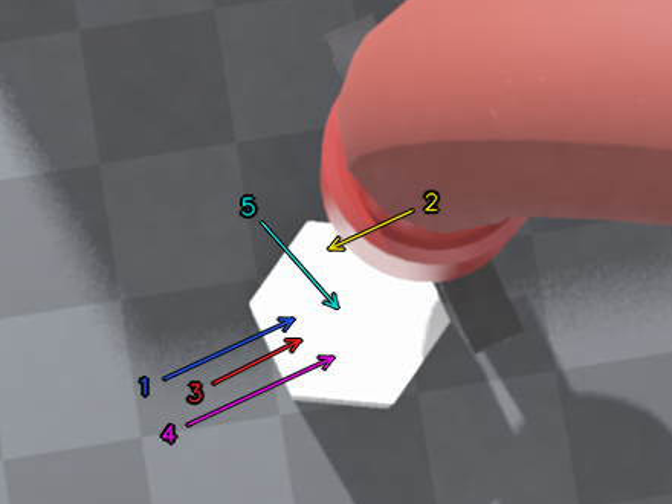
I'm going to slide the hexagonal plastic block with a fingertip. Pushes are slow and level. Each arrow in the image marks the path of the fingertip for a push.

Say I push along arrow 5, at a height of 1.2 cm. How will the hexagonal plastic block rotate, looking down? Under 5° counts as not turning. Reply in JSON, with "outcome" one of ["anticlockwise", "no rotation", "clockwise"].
{"outcome": "no rotation"}
